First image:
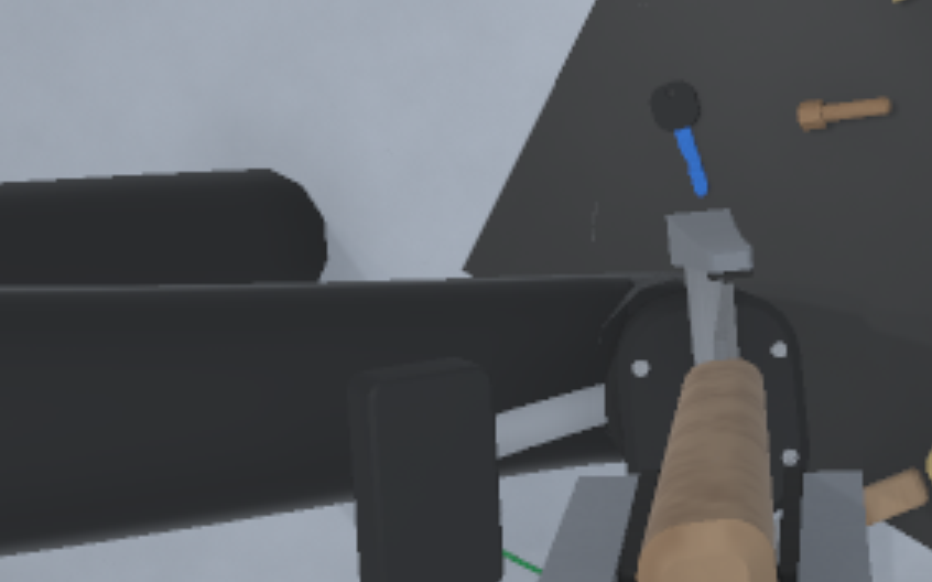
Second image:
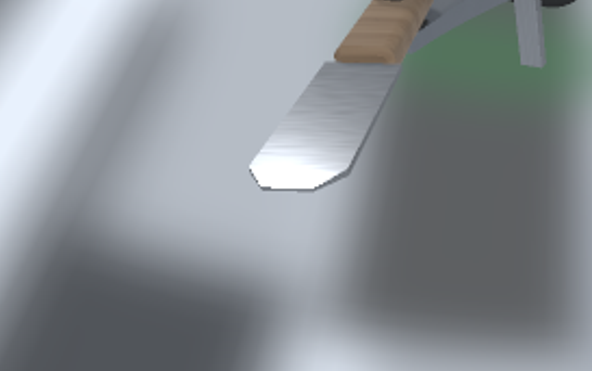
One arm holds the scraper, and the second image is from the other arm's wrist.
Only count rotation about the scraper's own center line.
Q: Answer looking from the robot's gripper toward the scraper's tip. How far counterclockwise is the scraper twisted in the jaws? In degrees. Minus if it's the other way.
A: 4
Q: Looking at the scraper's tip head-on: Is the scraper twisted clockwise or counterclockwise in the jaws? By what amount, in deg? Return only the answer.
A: Clockwise, 4°
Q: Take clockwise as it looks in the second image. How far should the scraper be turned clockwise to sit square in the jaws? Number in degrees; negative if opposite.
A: -4
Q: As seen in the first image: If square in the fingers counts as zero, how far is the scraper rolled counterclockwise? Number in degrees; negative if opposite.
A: 4
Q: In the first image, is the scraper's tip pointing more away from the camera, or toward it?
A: Away
